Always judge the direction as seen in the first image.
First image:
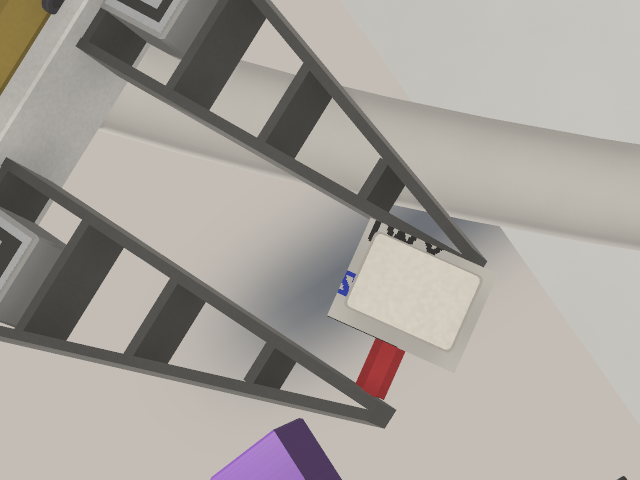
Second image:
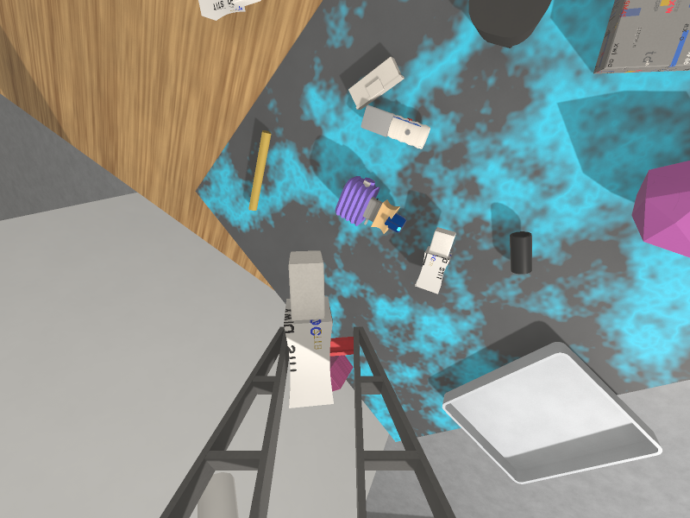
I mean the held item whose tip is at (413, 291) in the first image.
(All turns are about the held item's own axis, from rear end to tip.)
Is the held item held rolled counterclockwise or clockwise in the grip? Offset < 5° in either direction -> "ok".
Counterclockwise
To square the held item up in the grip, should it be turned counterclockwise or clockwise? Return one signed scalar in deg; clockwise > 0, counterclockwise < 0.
+8
